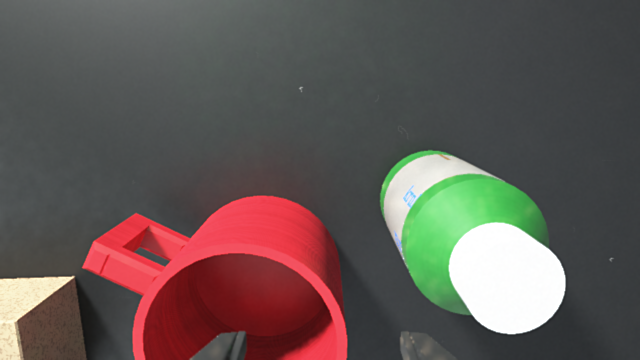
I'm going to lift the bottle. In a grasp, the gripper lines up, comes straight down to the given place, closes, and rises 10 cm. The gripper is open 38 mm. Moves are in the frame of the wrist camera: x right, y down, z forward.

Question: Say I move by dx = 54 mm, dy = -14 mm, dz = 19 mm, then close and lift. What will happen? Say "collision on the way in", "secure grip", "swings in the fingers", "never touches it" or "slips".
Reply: secure grip

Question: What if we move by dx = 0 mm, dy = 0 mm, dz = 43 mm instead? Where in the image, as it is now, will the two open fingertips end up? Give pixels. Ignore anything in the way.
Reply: (266, 297) and (378, 297)

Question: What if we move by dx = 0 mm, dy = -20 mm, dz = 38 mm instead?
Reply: (264, 240) and (380, 239)

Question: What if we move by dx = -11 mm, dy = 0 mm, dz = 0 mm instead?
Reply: (200, 339) and (354, 339)
